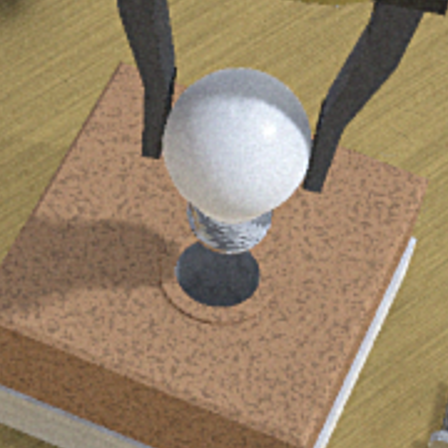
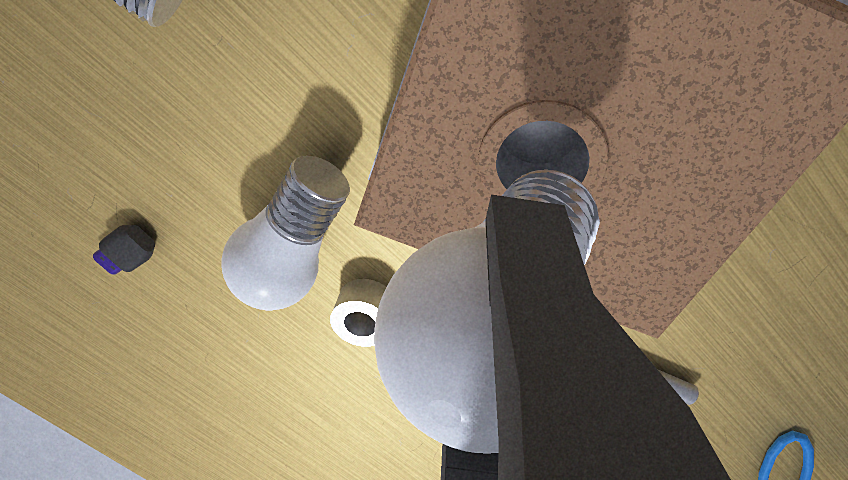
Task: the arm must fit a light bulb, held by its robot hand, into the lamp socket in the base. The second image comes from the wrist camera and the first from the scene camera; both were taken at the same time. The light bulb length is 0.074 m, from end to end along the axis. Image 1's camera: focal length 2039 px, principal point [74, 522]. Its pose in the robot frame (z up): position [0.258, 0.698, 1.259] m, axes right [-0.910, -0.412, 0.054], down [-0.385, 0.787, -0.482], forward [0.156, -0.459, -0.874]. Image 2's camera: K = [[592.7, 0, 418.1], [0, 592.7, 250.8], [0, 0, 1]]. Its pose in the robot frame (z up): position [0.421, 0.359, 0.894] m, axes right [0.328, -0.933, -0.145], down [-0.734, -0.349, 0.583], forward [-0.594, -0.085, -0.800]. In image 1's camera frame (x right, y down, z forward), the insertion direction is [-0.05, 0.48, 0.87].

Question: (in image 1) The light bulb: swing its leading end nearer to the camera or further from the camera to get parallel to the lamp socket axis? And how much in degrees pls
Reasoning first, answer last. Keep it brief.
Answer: Leading end at [229, 216]
50 mm back along its center line: [236, 148]
If it were straight, that would be at [250, 108]
The difference has a component of 37.1 px nearer to the camera
At about 2.74 px/mm, that's 37.1 / 2.74 = 13.5 mm
Its back end leans asin(13.5 / 50) = 16° that way, so its leading end points further from the camera
Answer: 16° nearer
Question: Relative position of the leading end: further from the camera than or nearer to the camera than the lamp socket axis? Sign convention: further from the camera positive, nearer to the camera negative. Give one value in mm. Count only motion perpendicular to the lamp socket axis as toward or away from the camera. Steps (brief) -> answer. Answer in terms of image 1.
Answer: Image 1: leading end at [229, 216], lamp socket at [218, 272]
Image 2: leading end at [549, 213], lamp socket at [542, 163]
Let g be the gap along the axis, d the offset away from image 1's camera, and s the offset to the right in image 1
s ≈ 0.1 mm
In image 1 it looks 17.3 mm out along the axis: 0.6 g + 0.8 d = 17.3
In image 2 it looks 1.3 mm across the axis (right is positive): 0.96 d - 0.26 s = 1.3
Solving: g = 27.0 mm, d = 1.4 mm
Answer: +1.4
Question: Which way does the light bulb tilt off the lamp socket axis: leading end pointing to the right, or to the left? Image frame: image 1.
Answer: right
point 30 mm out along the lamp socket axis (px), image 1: [229, 214]
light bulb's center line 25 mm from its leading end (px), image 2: [523, 262]
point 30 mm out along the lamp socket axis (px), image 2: [544, 218]
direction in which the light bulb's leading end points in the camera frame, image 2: [0.40, -0.49, 0.77]
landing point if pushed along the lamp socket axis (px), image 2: [546, 164]
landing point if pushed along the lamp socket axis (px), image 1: [218, 269]
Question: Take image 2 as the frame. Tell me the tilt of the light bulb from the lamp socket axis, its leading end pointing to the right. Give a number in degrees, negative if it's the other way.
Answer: +15
